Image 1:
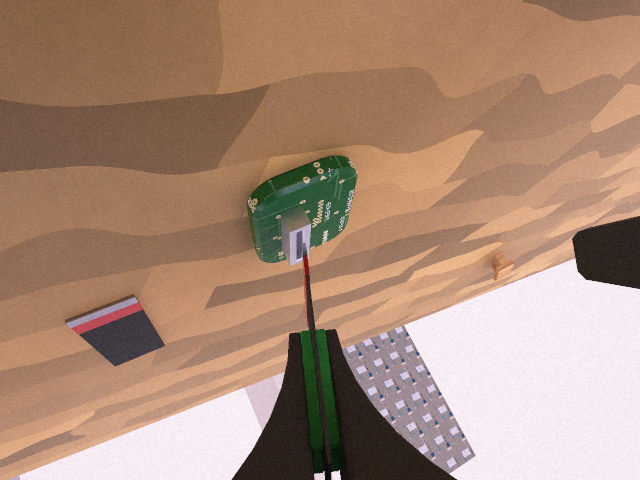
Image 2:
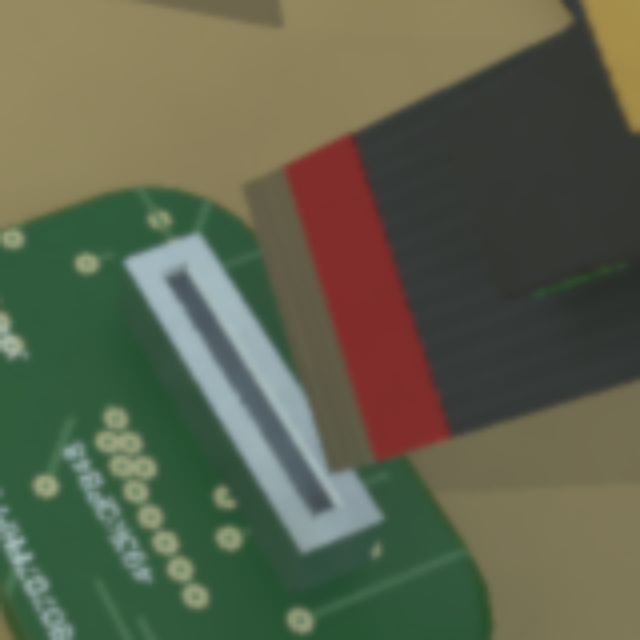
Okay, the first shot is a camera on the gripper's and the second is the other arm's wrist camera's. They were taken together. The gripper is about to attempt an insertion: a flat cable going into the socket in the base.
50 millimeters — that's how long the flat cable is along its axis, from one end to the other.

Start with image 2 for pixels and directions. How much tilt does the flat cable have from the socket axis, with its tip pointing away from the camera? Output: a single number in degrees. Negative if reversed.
7.1

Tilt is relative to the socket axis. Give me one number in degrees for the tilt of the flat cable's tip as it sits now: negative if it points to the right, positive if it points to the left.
+31.4°

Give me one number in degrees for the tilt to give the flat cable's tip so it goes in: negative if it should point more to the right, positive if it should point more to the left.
-31.4°

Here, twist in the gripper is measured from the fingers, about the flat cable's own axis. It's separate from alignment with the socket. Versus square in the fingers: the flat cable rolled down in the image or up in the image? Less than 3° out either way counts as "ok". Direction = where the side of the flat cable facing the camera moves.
ok
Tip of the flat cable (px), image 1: [304, 269]
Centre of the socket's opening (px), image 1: [299, 246]
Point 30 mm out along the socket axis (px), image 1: [357, 361]
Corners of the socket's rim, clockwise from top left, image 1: [297, 232], [303, 230], [302, 258], [297, 260]
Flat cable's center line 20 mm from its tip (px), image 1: [312, 338]
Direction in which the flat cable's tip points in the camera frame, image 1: [-0.10, -0.65, 0.75]
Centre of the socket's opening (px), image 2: [247, 383]
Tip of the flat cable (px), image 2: [290, 326]
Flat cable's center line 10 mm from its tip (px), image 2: [405, 280]
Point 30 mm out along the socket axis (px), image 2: [322, 56]
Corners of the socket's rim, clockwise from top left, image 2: [166, 274], [186, 266], [336, 502], [314, 511]
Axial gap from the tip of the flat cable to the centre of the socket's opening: 6 mm
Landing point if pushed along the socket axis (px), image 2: [276, 384]
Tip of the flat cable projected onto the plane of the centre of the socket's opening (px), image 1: [294, 248]
